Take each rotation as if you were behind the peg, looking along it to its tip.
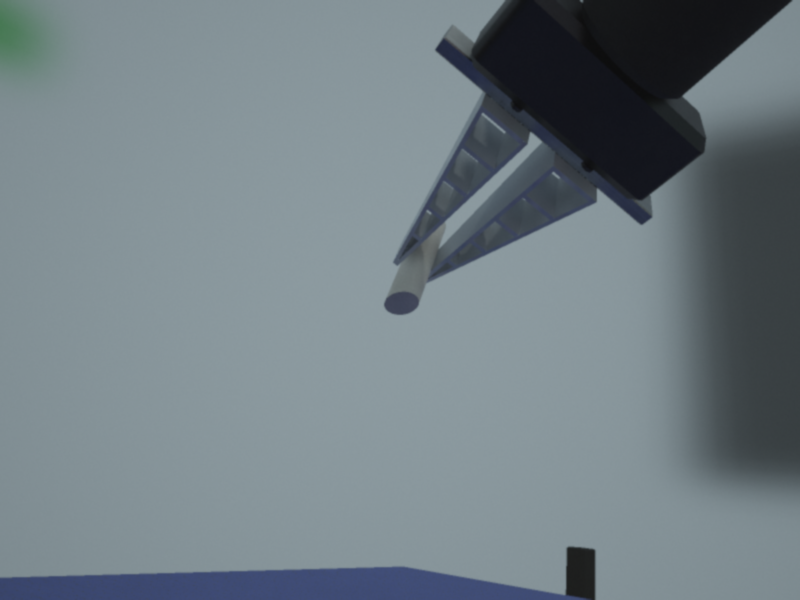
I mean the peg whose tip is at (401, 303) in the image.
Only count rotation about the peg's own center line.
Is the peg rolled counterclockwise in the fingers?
Yes
